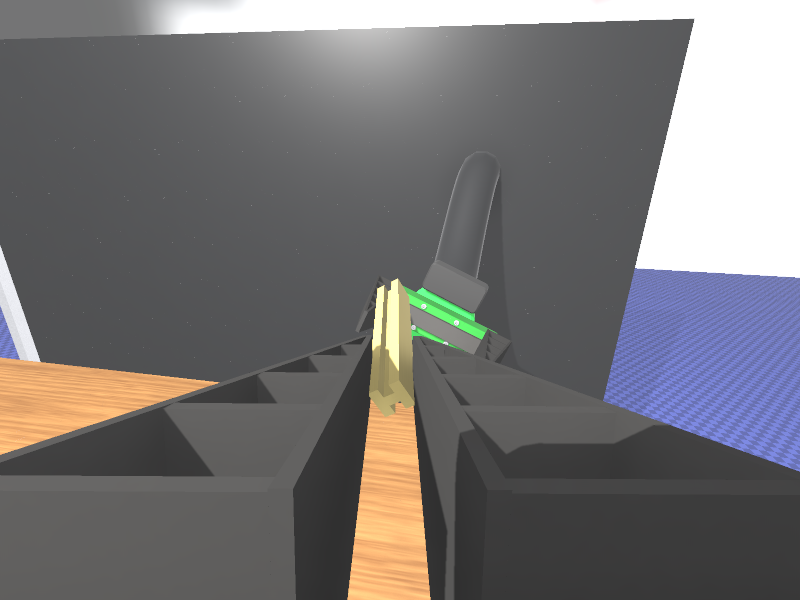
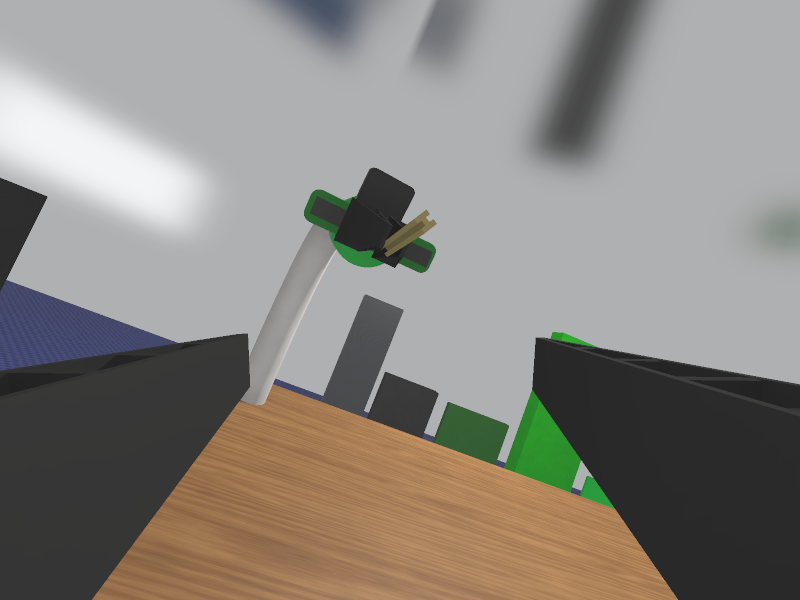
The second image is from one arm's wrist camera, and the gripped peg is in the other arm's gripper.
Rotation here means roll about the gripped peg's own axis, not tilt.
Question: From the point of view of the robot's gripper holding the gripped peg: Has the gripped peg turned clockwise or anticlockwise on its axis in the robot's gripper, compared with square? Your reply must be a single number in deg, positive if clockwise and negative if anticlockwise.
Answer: -29.9
